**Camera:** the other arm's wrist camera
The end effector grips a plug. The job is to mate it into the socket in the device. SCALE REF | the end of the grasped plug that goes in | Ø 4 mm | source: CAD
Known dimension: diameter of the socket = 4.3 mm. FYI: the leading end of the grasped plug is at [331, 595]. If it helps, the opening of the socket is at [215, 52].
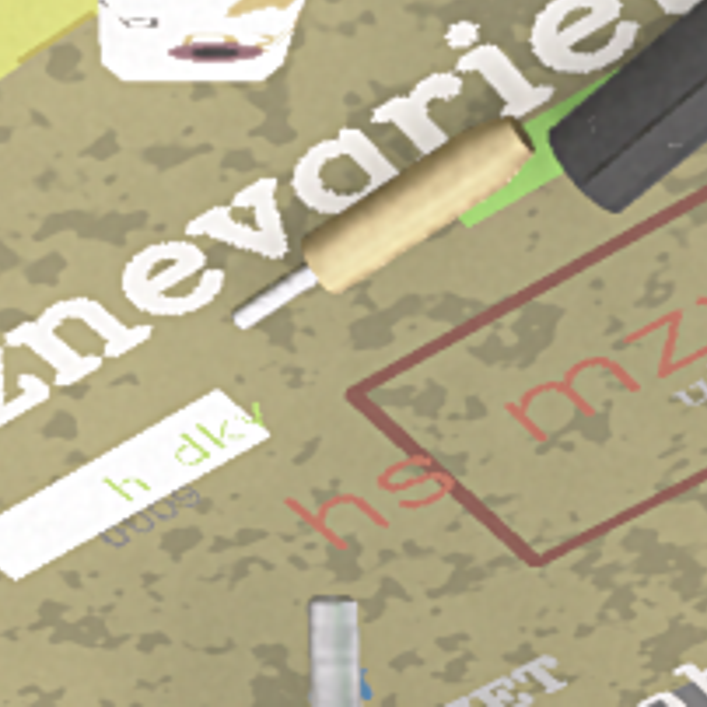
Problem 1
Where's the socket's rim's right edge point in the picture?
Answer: [240, 52]
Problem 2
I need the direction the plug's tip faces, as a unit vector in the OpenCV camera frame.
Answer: [-0.02, -0.94, 0.33]
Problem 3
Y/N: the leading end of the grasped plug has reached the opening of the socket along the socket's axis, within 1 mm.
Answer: No
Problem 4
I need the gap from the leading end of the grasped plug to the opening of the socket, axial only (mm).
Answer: 44.2
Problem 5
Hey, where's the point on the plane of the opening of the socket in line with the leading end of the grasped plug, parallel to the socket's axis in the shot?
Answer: [319, 53]
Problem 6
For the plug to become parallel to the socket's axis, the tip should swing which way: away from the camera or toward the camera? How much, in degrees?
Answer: 2° toward
